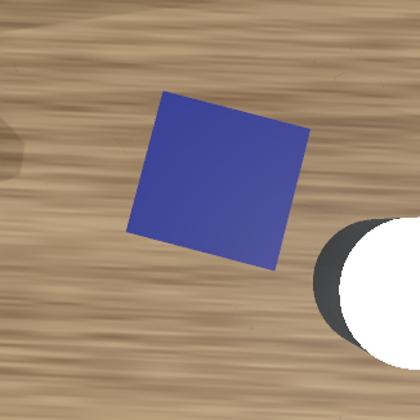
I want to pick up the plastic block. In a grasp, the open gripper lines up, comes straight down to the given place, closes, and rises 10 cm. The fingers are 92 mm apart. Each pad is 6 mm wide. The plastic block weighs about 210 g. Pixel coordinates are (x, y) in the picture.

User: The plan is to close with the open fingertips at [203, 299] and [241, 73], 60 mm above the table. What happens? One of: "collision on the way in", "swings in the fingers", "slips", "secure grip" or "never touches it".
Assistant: secure grip
